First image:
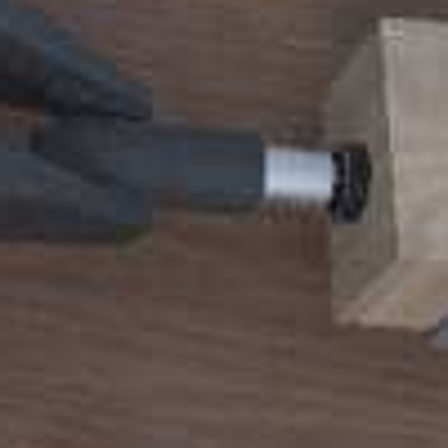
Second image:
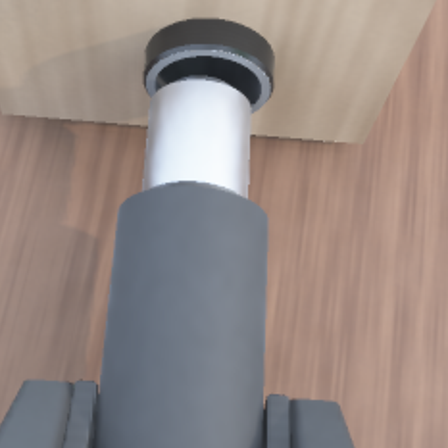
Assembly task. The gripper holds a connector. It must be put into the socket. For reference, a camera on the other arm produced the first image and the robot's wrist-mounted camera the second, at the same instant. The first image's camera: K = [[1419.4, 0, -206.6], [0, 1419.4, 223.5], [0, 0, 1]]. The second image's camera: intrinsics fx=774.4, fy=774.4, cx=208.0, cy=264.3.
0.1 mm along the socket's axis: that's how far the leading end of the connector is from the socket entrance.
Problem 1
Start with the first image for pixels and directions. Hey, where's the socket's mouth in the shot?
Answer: (335, 181)
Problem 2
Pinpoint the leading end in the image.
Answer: (331, 182)
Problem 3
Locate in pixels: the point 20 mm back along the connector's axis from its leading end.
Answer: (213, 171)
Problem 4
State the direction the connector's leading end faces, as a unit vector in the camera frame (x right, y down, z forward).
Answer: [1.00, 0.09, -0.03]
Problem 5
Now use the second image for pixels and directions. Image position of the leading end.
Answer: (201, 96)
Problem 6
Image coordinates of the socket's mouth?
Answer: (208, 88)
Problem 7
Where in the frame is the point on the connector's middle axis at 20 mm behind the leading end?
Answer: (189, 278)
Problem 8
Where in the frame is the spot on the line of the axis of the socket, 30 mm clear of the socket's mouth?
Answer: (189, 379)
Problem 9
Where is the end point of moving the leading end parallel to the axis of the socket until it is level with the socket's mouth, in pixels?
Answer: (201, 95)
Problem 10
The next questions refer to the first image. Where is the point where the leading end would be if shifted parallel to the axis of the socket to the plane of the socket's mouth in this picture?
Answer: (332, 182)
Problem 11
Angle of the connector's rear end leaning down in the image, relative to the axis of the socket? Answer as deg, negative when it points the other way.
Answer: 0.0
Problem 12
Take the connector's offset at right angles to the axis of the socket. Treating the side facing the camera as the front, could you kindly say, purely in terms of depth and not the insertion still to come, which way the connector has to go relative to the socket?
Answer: Toward the front
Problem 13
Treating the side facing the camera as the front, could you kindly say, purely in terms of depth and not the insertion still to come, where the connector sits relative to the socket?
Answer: Behind it
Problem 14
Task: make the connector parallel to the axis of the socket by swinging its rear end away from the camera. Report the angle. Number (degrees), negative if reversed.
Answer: 0.0
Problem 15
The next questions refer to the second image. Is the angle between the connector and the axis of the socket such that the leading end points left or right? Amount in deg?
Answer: 0.0 degrees
